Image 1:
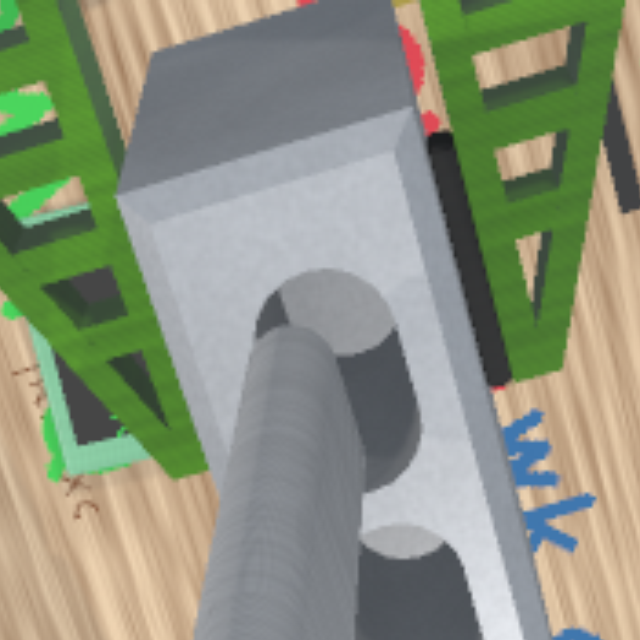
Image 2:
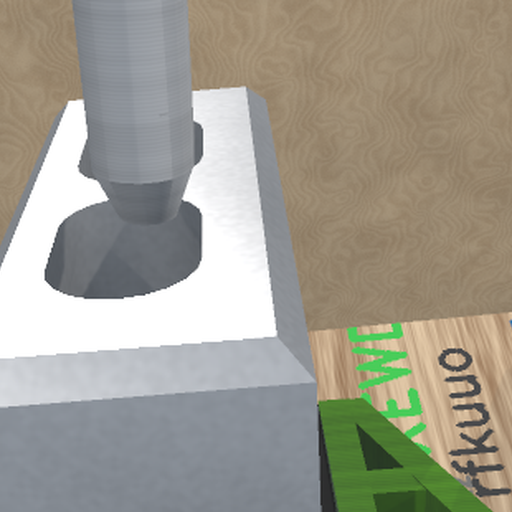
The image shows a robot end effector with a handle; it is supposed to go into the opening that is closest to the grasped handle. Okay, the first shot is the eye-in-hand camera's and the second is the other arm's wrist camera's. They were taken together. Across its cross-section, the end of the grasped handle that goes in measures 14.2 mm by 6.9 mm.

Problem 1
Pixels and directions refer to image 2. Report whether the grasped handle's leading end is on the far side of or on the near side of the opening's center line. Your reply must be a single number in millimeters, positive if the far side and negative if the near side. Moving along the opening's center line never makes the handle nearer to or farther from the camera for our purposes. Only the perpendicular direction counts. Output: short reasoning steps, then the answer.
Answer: Image 2: leading end at x=149, y=201, opening at x=126, y=242
Image 1: leading end at x=309, y=395, opening at x=339, y=385
Let g be the gap along the axis, d the offset away from image 2's camera, and s the offset to the right in image 2
s ≈ 2.1 mm
In image 2 it looks 2.6 mm out along the axis: 0.92 g + 0.39 d - 0.01 s = 2.6
In image 1 it looks 0.7 mm out along the axis: 0.33 g + 0.89 d + 0.32 s = 0.7
Solving: g = 3.4 mm, d = -1.2 mm
So: -1.2
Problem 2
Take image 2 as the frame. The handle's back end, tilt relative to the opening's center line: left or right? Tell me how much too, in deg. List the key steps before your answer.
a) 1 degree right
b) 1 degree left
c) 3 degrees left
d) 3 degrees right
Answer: Leading end at x=149, y=201
10 mm back along its center line: x=137, y=57
If it were straight, that would be at x=129, y=57
The difference has a component of 8.2 px right
At about 15.08 px/mm, that's 8.2 / 15.08 = 0.5 mm
Its back end leans asin(0.5 / 10) = 3° that way, so its leading end points left
So: d
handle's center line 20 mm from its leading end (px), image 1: x=296, y=496
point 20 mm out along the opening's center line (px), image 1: x=344, y=479
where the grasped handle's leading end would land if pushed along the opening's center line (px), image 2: x=155, y=245
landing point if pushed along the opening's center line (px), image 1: x=309, y=381
